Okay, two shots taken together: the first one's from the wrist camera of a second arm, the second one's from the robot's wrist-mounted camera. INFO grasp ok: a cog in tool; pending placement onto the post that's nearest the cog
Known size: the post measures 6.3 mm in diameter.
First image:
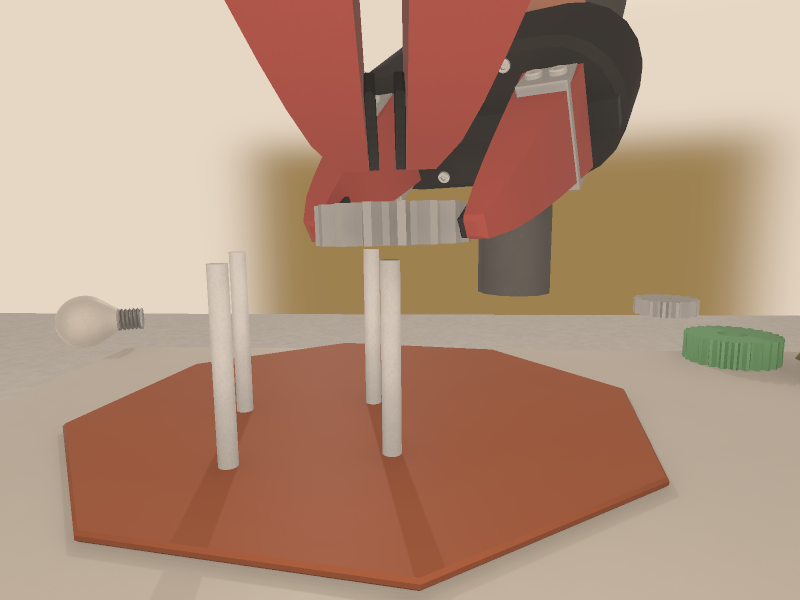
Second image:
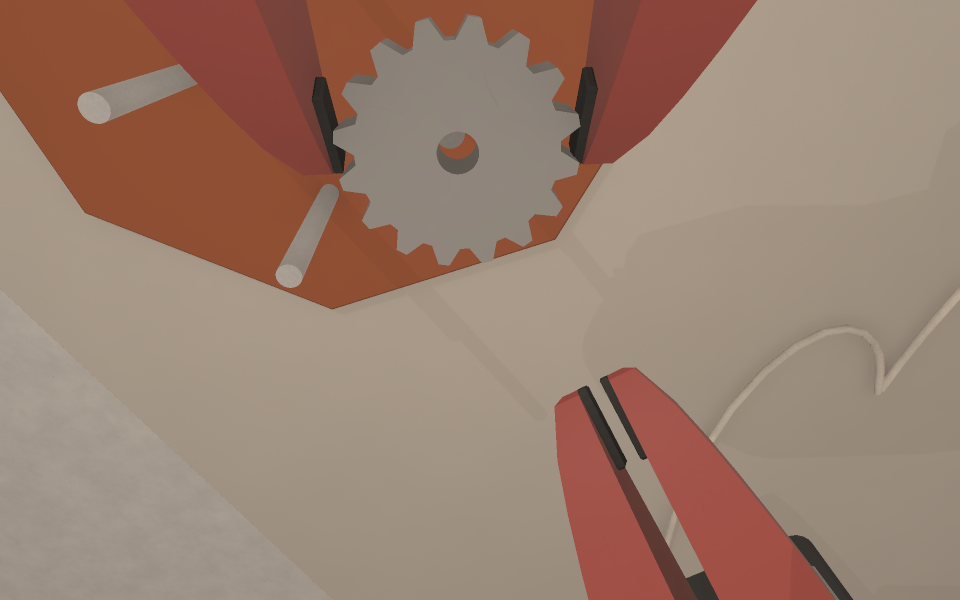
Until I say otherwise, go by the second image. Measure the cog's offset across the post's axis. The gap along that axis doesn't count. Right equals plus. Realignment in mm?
-1 mm
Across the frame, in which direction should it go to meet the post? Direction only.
left
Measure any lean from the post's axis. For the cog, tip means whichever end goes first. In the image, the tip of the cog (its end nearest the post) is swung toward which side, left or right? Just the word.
right
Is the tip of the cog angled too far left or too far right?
Too far right
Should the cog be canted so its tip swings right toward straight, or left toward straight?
Left
